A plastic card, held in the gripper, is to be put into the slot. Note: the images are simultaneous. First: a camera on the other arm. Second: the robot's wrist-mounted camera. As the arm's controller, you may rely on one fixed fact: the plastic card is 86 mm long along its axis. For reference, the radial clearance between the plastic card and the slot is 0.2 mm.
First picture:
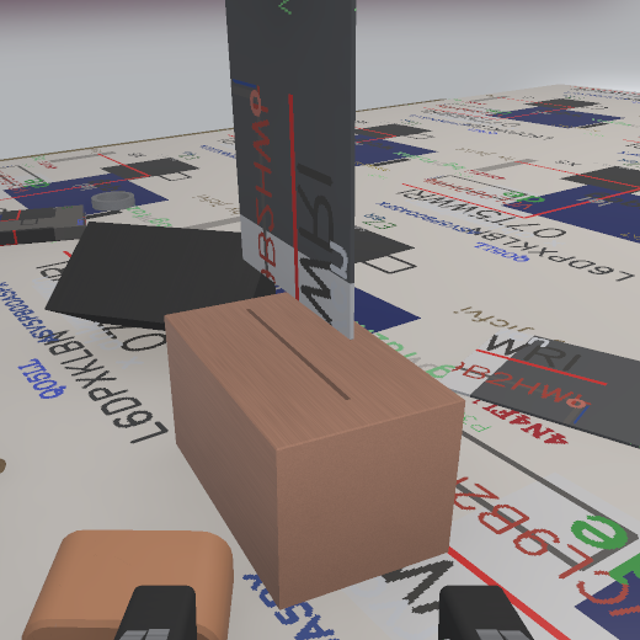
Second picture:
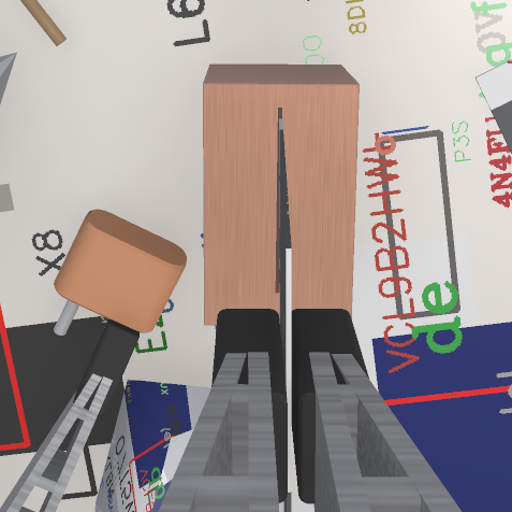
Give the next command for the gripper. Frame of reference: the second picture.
It's lined up and straight, so push it straight in.
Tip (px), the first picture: (291, 294)
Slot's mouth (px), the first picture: (291, 348)
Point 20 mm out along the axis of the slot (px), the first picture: (291, 268)
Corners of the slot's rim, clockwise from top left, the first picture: (247, 310), (251, 310), (348, 396), (343, 397)
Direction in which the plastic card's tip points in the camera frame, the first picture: [0.06, 0.87, 0.48]
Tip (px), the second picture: (281, 219)
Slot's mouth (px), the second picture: (278, 202)
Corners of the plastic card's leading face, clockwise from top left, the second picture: (279, 124), (282, 124), (282, 310), (279, 310)
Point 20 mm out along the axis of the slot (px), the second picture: (282, 227)
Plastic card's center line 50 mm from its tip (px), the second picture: (284, 307)
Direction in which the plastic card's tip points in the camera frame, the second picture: [0.07, -0.19, 0.98]
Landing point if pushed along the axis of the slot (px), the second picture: (278, 202)
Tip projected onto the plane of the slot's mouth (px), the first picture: (291, 348)

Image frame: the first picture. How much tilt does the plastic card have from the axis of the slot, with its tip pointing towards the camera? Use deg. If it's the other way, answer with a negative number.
-1

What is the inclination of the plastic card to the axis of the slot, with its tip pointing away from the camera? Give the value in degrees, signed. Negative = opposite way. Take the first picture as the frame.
1
